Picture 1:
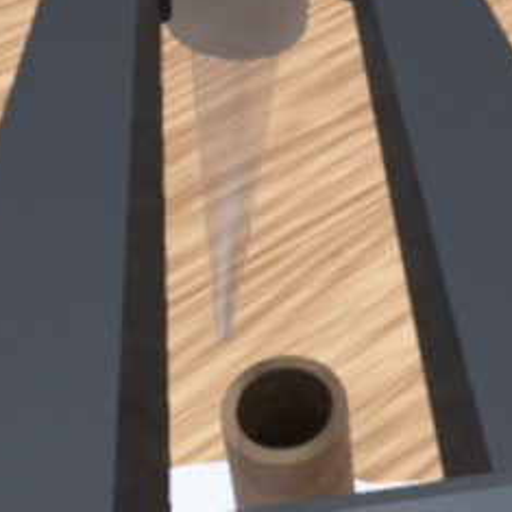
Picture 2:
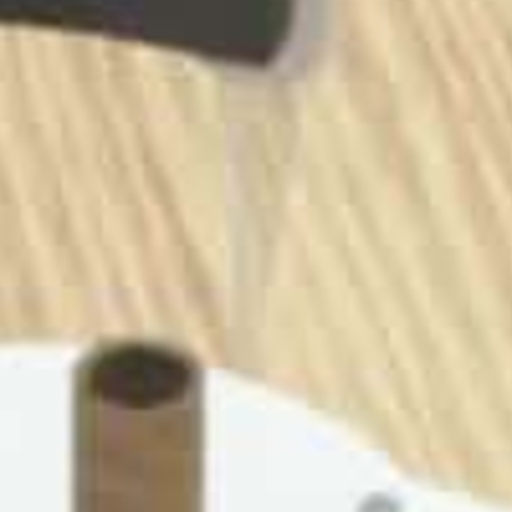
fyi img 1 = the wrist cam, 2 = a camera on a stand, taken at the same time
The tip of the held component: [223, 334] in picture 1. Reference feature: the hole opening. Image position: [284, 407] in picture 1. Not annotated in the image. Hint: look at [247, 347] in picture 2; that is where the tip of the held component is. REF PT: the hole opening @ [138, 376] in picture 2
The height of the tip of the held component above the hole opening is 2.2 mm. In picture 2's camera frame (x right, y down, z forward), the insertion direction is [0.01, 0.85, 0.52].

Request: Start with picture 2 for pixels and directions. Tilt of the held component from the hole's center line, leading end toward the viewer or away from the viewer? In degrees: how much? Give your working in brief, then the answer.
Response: If it were straight, the held component would be seen about 52° from end-on
It's seen about 44° from end-on
Its tail end leans 52 - 44 = 8° toward the viewer, so its leading end points away from the viewer
Answer: Away, 8°
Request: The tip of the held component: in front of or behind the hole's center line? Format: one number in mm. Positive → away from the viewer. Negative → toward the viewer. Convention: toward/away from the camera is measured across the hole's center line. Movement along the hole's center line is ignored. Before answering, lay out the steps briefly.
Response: Picture 2: leading end at [247, 347], hole at [138, 376]
Picture 1: leading end at [223, 334], hole at [284, 407]
Let g be the gap along the axis, d the offset away from picture 2's camera, and s the offset to the right in picture 2
s ≈ 12.9 mm
In picture 2 it looks 3.6 mm out along the axis: 0.79 g + 0.62 d - 0.01 s = 3.6
In picture 1 it looks -6.8 mm across the axis (right is positive): -0.96 d - 0.29 s = -6.8
Solving: g = 2.2 mm, d = 3.2 mm
Answer: 3.2
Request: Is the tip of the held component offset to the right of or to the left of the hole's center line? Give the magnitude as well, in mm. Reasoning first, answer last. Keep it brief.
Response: Leading end at [247, 347], hole at [138, 376]
Gap along the axis ≈ 2.2 mm
Pushed straight in, it lands at [247, 361]
Its miss has a component of 108.6 px to the right
Scale that way ≈ 8.43 px/mm
Offset = 108.6 / 8.43 = 12.9 mm
Answer: Right, 12.9 mm
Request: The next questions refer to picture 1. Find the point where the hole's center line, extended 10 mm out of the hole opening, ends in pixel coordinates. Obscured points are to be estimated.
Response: [277, 355]
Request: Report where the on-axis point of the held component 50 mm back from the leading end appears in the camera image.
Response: [236, 20]
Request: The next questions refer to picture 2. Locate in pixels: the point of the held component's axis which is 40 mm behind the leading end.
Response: [258, 102]
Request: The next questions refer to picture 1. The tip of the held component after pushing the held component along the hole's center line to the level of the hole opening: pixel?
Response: [225, 345]
